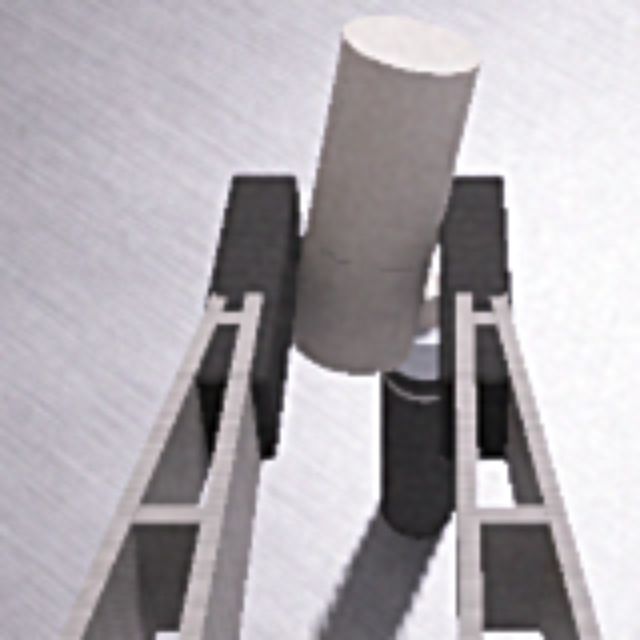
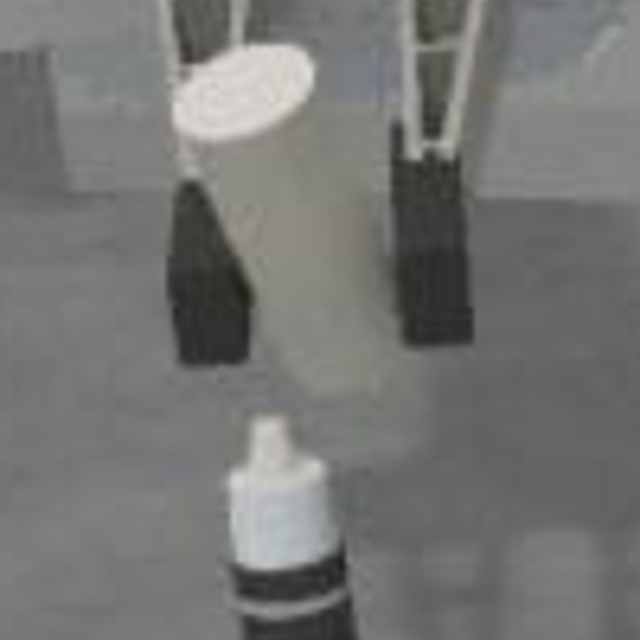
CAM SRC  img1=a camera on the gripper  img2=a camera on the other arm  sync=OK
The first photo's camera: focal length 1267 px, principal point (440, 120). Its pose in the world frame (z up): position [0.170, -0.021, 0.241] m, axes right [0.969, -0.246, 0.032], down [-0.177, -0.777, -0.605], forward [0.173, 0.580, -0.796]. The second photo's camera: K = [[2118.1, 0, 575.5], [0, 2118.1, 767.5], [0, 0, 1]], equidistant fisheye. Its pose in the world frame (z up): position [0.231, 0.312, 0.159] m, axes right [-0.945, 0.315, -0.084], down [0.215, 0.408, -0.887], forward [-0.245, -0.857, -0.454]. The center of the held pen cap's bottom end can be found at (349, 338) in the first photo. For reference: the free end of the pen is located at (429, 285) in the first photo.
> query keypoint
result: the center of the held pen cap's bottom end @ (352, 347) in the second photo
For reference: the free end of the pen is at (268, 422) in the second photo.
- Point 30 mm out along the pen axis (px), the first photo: (435, 162)
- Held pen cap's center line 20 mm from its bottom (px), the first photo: (377, 207)
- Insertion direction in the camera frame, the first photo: [-0.03, 0.60, 0.80]
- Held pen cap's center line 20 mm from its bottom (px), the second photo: (303, 233)
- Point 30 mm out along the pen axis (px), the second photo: (235, 183)
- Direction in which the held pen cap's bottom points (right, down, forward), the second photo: [0.22, 0.54, 0.81]
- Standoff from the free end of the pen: 5.3 mm
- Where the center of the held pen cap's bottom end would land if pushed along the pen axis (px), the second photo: (357, 386)
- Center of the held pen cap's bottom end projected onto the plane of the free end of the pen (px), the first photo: (350, 356)
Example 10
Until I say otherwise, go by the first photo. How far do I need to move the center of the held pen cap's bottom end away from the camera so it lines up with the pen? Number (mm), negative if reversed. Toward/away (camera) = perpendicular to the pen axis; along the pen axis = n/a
11.0
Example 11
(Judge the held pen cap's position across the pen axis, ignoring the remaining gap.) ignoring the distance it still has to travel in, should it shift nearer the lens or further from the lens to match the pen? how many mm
further from the lens, 11.0 mm
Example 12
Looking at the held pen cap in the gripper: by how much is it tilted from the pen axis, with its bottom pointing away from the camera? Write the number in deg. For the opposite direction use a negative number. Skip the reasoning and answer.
-28
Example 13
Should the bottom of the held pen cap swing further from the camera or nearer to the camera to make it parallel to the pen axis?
Further
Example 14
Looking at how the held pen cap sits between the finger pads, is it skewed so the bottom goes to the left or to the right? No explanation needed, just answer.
Left
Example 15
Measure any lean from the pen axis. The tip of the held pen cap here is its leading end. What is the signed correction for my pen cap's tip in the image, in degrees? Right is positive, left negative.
11°
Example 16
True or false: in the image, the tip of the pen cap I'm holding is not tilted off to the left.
False
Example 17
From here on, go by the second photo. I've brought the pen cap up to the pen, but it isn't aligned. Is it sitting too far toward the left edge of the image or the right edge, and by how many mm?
The right edge, 11.5 mm
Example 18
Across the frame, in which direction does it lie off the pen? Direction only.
right
